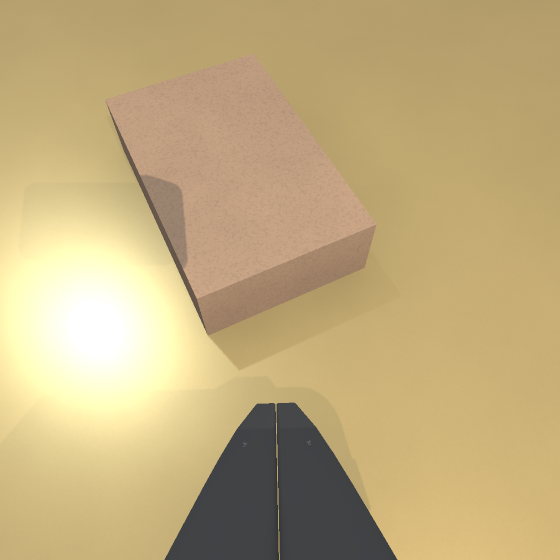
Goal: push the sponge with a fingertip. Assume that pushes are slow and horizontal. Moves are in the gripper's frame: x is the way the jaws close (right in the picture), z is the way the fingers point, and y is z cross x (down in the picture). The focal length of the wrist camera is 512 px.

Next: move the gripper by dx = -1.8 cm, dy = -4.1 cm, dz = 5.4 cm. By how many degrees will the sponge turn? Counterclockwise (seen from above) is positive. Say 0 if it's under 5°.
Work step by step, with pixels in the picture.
The push goes from (276, 415) to (216, 213).
In the picture, it goes mostly up.
The center of mass is at (232, 182). Projected to the push's height, it's at (231, 173).
The push's line passes left of the center of mass.
Pushing up, left of the center of mass, turns it clockwise.
Answer: -11
